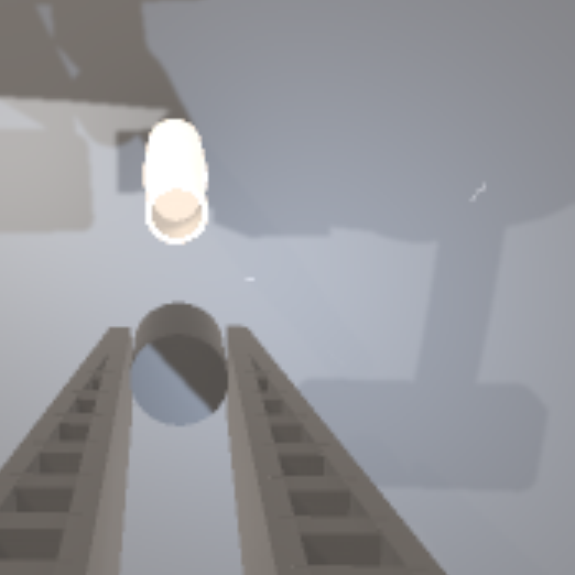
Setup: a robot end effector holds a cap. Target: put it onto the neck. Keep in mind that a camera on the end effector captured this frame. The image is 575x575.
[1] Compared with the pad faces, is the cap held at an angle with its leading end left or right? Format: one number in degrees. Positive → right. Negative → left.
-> 0
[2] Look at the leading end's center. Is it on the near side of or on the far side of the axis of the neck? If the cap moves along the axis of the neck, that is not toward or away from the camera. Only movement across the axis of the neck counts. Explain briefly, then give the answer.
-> Leading end at (178, 344), neck at (176, 213)
Gap along the axis ≈ 7.2 mm
Pushed straight on, it lands at (178, 332)
Its miss has a component of 119.0 px to the far side
Scale that way ≈ 4.56 px/mm
Offset = 119.0 / 4.56 = 26.1 mm
Answer: Far side
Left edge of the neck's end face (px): (145, 214)
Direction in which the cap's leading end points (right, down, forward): [0.08, -0.23, 0.97]
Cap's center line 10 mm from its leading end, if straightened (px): (178, 362)
